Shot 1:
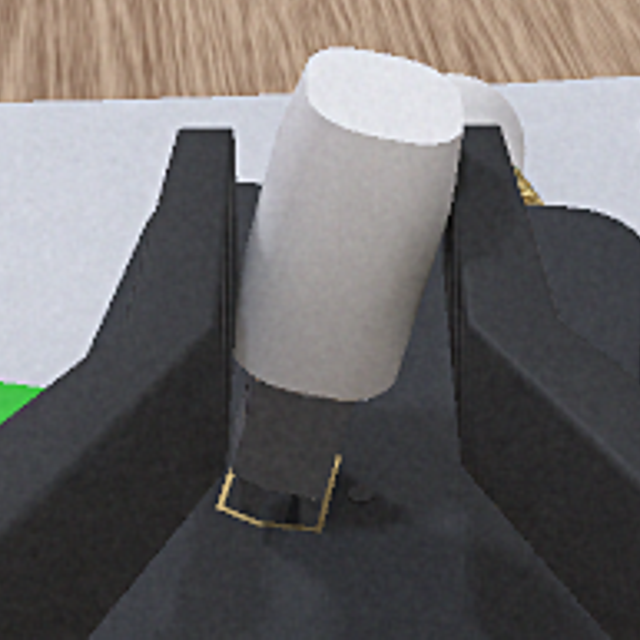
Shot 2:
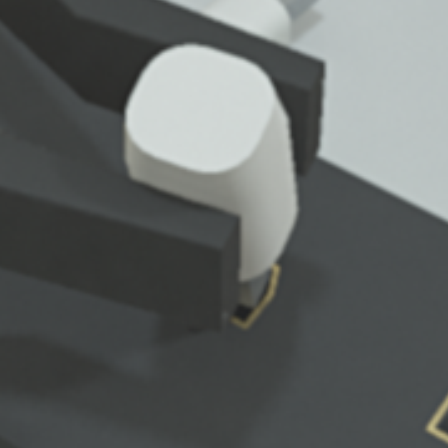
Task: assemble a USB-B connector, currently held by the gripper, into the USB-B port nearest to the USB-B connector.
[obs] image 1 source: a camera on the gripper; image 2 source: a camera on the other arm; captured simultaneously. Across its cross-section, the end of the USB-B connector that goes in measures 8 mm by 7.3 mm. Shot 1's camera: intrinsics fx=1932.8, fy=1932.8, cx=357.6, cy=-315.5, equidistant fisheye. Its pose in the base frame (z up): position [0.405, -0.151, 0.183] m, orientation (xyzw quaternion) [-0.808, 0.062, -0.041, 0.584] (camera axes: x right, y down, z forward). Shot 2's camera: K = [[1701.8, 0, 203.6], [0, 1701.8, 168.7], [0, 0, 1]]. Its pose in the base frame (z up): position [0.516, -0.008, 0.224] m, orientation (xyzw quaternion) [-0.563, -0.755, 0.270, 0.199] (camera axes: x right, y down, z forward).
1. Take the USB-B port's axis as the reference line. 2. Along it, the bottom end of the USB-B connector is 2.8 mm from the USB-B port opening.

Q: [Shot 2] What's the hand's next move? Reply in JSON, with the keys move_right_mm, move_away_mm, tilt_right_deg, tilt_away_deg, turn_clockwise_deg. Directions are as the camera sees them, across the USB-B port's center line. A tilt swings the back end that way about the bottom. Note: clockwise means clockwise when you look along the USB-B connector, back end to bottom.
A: {"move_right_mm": -0.1, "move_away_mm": 0.1, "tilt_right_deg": 5, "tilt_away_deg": 13, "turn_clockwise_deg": 10}

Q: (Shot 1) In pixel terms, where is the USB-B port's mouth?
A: (277, 488)

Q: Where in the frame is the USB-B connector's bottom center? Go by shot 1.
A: (277, 460)

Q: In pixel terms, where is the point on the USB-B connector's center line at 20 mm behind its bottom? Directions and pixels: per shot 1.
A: (336, 261)

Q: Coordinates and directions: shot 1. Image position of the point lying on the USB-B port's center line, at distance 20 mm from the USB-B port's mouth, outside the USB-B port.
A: (270, 288)

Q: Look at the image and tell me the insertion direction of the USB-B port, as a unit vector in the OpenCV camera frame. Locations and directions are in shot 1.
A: [0.01, 0.95, 0.31]

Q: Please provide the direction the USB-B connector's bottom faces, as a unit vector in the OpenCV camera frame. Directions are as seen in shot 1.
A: [-0.24, 0.93, 0.29]

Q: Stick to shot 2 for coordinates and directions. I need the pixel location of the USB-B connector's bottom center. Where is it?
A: (233, 265)

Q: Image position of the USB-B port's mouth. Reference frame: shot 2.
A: (231, 280)

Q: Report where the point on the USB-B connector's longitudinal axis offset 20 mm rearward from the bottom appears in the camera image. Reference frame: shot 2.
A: (215, 181)

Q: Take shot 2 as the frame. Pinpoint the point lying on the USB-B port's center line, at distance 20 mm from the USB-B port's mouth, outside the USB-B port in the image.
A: (233, 159)

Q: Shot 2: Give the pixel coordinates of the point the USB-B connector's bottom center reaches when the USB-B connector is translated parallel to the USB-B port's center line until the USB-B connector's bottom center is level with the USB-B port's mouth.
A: (232, 281)

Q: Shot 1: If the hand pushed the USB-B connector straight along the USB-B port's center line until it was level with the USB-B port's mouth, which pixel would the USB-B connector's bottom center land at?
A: (278, 486)
